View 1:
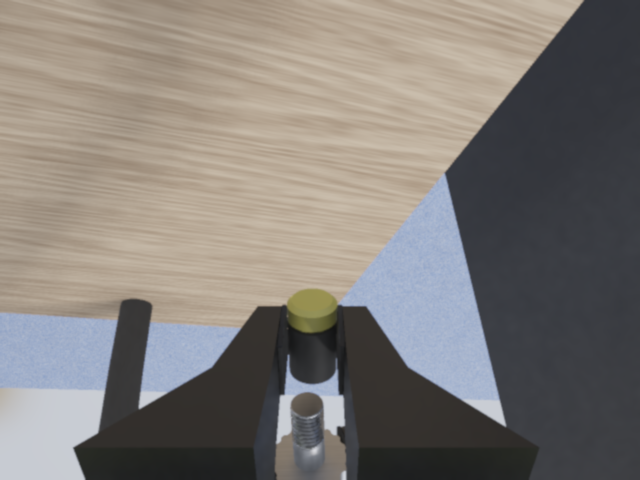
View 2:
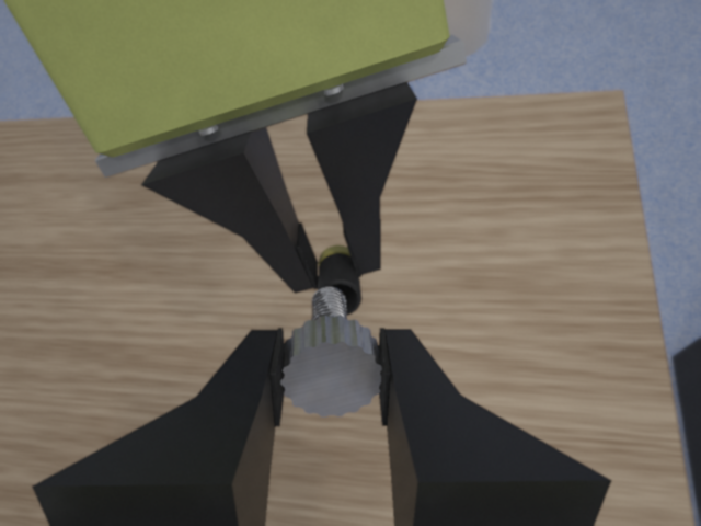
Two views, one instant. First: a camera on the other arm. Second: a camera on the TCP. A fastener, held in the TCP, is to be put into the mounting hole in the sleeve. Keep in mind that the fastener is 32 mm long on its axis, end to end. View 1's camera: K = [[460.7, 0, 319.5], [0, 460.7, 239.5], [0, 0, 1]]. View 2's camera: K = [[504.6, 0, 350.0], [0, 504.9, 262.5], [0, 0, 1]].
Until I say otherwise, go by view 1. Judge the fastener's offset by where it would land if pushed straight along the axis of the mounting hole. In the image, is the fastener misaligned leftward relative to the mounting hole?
Yes

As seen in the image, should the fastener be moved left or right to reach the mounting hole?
Right

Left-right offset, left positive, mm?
1.9 mm

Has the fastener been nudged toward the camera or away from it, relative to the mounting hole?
Toward it

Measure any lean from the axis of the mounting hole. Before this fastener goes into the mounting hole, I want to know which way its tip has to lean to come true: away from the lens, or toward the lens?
Away from the lens

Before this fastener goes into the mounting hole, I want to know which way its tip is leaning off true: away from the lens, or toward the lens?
Toward the lens
